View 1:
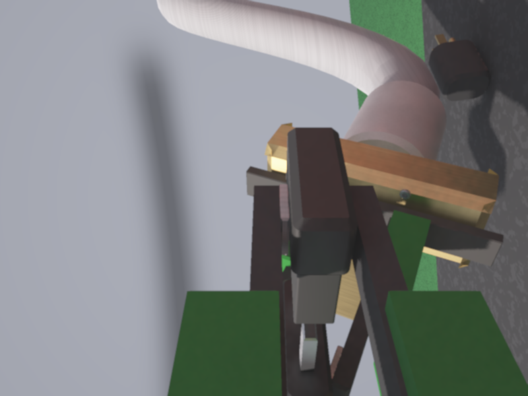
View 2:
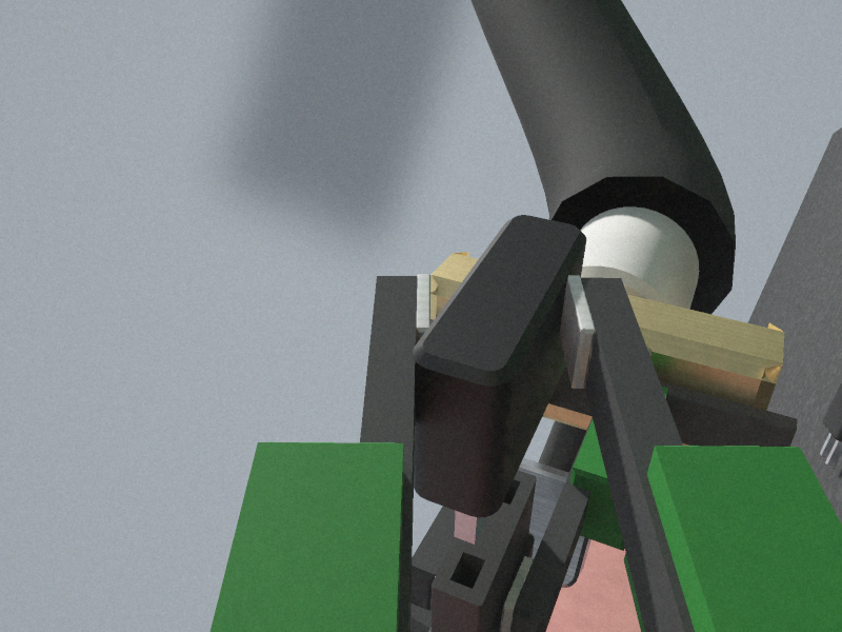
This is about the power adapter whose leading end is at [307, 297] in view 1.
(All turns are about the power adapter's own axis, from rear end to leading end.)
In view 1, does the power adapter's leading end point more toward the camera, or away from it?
toward
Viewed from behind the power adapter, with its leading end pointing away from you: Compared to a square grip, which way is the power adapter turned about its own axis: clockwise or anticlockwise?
clockwise
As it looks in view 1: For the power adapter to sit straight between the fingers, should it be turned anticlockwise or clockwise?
clockwise
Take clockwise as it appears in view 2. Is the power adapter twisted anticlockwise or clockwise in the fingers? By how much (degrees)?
clockwise, 24°
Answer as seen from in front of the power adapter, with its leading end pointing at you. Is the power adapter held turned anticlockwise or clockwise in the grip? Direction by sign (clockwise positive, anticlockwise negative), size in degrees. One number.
-24
